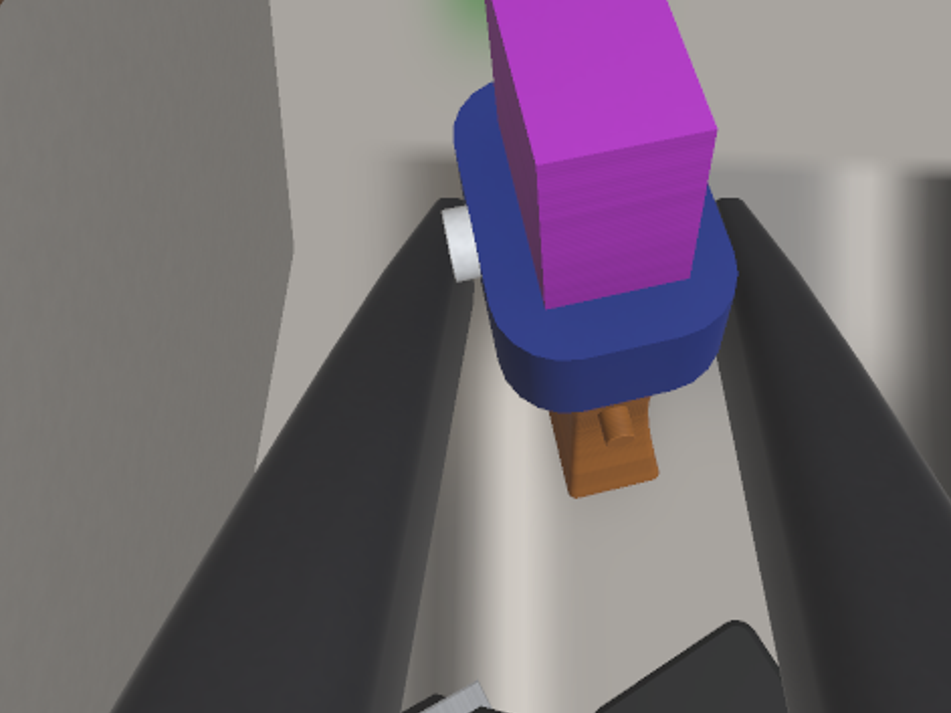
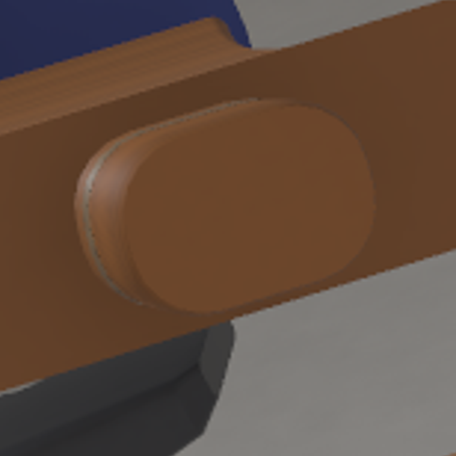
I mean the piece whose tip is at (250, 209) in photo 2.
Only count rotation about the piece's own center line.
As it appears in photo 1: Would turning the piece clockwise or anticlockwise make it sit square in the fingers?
clockwise
